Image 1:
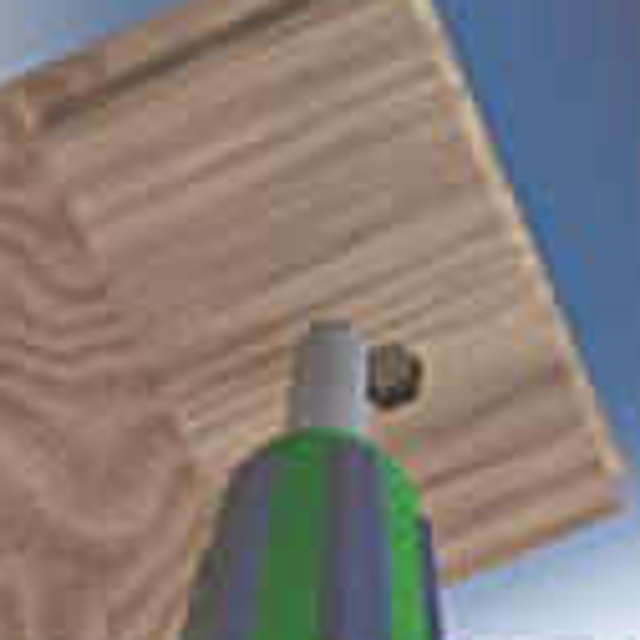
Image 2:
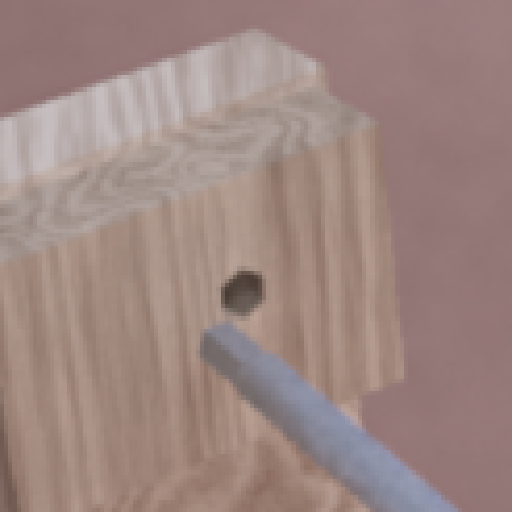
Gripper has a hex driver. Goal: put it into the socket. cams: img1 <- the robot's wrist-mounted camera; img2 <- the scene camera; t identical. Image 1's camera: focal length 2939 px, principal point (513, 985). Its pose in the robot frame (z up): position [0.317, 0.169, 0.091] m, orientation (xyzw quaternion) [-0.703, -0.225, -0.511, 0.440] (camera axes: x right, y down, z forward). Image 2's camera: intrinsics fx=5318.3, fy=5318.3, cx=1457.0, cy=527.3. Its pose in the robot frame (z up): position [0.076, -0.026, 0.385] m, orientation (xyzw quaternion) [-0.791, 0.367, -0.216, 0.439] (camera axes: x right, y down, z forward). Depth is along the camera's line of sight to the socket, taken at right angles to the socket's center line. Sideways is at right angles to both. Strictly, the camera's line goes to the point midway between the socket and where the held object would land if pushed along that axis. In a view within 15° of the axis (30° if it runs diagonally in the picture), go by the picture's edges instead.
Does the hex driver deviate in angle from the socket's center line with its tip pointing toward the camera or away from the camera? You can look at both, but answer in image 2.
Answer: away

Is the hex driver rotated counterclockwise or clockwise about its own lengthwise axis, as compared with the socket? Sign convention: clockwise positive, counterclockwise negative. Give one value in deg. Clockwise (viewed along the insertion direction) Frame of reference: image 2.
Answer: 24

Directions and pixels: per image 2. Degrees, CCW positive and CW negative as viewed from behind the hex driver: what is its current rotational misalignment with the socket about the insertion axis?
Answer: -24°

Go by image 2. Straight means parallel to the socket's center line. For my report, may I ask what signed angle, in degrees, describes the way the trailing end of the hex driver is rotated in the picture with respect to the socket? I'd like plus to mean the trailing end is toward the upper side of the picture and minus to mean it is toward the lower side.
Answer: -5°

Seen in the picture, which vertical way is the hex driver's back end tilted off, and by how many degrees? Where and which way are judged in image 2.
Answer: Down, 5°

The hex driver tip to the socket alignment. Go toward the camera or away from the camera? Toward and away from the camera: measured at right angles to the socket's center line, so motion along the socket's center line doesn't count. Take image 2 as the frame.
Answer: away
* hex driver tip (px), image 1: (330, 349)
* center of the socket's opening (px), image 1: (388, 376)
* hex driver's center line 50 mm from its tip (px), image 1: (324, 440)
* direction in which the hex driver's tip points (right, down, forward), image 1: [-0.05, -0.34, 0.94]
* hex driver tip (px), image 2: (219, 342)
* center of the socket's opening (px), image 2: (242, 294)
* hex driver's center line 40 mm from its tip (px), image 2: (384, 484)
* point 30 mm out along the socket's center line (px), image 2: (392, 387)
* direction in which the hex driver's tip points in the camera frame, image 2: [-0.62, -0.42, 0.66]
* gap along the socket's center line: 2 mm
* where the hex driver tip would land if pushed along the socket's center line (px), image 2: (209, 336)
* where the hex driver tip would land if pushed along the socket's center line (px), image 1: (329, 343)
